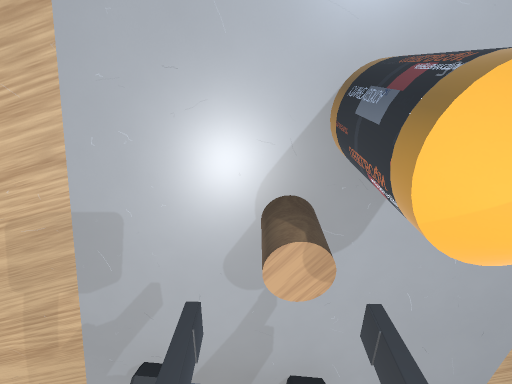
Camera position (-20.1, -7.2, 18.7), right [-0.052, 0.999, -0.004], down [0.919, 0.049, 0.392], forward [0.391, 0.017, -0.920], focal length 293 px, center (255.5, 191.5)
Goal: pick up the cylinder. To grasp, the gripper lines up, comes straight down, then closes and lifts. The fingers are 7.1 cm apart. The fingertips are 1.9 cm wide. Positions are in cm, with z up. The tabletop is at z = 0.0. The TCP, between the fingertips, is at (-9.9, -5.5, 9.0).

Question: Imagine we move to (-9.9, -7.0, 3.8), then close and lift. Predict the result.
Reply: A finger hits the cylinder on the way in.

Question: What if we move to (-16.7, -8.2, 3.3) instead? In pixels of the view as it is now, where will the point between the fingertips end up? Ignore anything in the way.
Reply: (235, 136)

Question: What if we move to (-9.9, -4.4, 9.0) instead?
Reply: (307, 320)

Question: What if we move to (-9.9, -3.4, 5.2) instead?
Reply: (314, 267)
